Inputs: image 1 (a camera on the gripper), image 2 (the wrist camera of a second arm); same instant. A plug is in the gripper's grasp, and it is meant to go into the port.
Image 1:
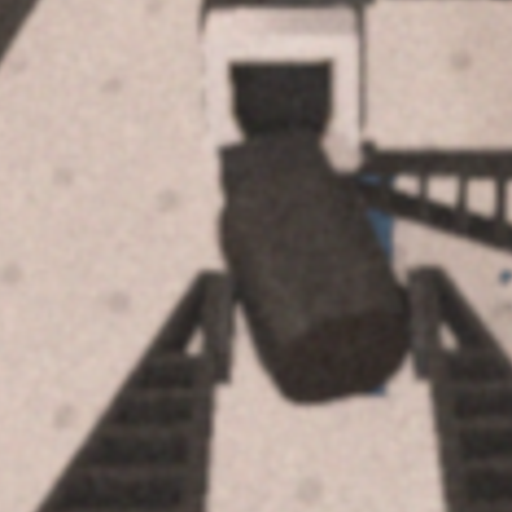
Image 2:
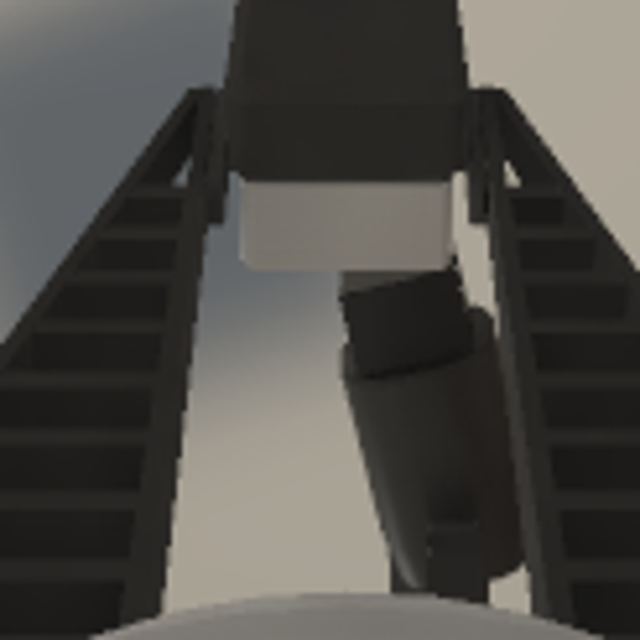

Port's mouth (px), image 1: (282, 105)
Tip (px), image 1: (266, 170)
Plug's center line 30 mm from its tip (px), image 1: (326, 316)
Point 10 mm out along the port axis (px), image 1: (281, 135)
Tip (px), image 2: (396, 259)
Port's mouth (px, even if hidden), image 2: (347, 206)
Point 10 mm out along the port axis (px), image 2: (347, 275)
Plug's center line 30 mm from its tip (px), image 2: (453, 487)
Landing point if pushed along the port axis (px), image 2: (397, 193)
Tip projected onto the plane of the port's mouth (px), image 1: (267, 140)

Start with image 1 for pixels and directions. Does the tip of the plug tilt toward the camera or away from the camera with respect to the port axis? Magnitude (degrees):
Toward, 13.2°

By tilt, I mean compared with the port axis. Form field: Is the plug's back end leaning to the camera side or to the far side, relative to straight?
The back end leans 13.2° to the far side.

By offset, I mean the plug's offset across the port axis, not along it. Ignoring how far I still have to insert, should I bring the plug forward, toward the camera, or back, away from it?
I should bring it forward.

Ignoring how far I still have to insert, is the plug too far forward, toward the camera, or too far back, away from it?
It's too far back.
